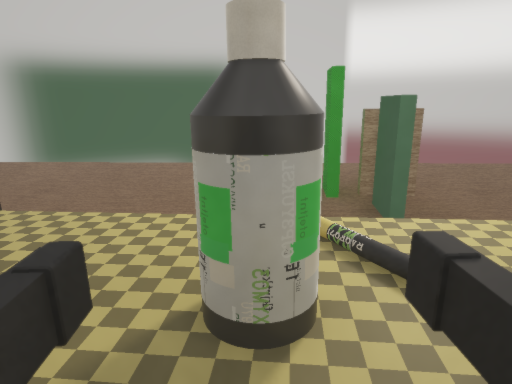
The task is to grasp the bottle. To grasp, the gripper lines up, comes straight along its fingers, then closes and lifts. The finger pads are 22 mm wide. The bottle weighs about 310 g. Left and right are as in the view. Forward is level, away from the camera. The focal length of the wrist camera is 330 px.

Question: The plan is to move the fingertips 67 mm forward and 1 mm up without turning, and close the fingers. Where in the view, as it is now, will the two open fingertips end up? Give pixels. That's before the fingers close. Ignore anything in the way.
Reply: (152, 208) and (351, 203)

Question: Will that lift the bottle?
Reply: Yes

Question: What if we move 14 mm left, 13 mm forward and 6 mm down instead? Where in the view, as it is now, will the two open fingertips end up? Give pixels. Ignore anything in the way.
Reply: (70, 272) and (352, 263)

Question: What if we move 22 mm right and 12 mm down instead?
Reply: (161, 306) and (469, 296)

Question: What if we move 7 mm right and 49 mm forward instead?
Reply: (156, 222) and (377, 216)
